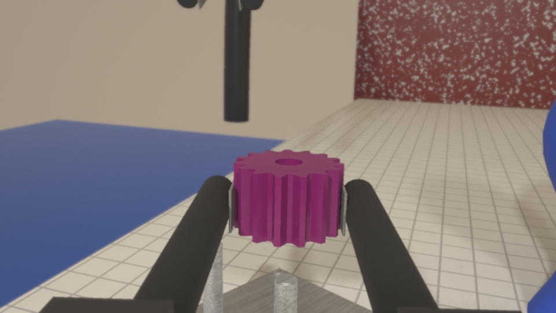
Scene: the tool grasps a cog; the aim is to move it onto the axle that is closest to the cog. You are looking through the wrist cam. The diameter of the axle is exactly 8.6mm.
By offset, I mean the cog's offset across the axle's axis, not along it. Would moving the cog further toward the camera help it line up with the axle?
Yes
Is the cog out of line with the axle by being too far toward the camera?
No
